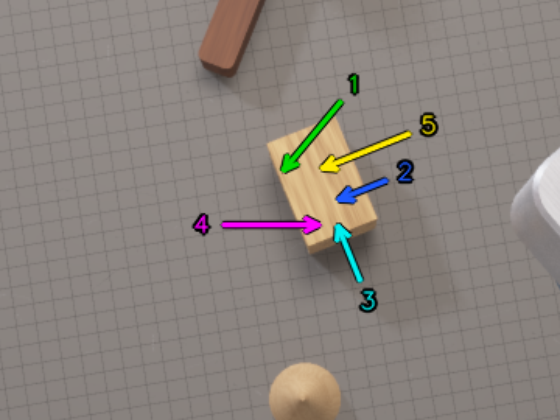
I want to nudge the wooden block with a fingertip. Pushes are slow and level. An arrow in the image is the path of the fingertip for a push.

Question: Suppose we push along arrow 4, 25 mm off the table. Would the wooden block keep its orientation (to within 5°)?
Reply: No
